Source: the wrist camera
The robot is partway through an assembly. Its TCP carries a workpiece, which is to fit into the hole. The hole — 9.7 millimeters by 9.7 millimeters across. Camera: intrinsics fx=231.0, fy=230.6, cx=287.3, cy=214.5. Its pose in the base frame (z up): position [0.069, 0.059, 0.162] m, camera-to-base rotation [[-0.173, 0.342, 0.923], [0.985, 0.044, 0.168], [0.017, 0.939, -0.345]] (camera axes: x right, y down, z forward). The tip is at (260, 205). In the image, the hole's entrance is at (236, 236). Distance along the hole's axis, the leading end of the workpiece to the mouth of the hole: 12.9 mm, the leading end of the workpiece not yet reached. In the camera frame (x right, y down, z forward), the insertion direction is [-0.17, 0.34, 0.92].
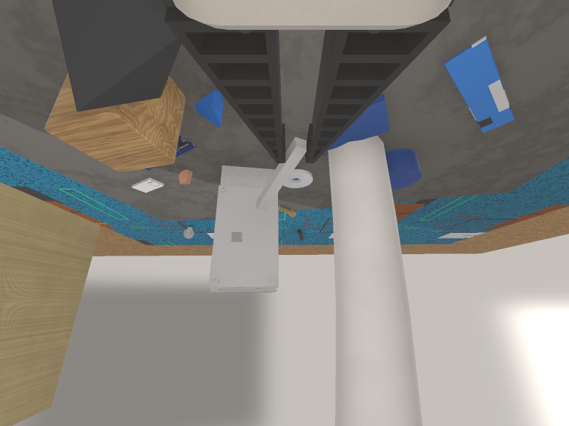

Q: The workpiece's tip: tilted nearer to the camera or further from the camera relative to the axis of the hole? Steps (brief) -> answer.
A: Tip at (260, 205)
50 mm back along its center line: (280, 175)
If it were straight, that would be at (264, 182)
The difference has a component of 9.5 px further from the camera
At about 1.07 px/mm, that's 9.5 / 1.07 = 8.9 mm
Its rear end leans asin(8.9 / 50) = 10° that way, so its tip points nearer to the camera
Answer: nearer
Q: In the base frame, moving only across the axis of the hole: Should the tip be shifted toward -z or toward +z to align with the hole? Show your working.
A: Move to the right ≈ -22.1 mm, along [0.00, 1.00, 0.01]
Move further from the camera ≈ -29.8 mm, along [0.00, 0.01, -1.00]
z: -22.1 × 0.01 + -29.8 × -1.0 = 29.6 mm
Answer: +z
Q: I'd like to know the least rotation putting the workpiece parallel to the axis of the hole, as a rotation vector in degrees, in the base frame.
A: [0, 10, 15]
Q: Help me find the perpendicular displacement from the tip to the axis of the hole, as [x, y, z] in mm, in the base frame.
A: [0.0, -22.4, 29.5]
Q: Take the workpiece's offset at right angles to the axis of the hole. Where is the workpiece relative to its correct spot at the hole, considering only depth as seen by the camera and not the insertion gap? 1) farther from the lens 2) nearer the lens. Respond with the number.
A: 1
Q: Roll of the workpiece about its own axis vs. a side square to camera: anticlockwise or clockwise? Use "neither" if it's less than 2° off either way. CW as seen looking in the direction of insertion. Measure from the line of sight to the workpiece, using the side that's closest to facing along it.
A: anticlockwise
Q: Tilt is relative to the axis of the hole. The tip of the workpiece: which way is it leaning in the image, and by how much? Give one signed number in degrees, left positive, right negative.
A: 15°
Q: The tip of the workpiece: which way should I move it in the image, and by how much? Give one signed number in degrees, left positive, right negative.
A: -15°
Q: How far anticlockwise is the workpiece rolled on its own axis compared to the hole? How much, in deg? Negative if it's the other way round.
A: 0
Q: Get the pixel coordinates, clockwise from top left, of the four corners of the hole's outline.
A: (232, 231), (242, 232), (241, 241), (231, 241)
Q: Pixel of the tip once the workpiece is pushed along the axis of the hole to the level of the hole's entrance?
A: (259, 210)
